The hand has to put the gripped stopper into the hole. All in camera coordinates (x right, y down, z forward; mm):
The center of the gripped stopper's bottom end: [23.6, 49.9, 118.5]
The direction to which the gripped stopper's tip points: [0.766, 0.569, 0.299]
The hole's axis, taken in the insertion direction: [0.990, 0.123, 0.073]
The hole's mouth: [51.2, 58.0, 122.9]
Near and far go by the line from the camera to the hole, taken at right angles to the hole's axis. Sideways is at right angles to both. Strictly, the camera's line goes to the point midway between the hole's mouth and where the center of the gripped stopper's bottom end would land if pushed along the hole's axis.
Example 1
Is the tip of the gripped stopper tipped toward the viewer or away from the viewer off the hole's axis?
away

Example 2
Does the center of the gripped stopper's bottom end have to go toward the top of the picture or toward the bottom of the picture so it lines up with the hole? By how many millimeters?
3.4 mm down

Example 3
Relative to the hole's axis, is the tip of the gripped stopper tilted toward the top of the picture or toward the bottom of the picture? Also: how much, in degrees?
20° down

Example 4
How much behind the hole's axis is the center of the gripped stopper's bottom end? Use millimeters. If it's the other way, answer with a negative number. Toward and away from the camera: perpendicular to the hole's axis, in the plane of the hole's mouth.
-4.0
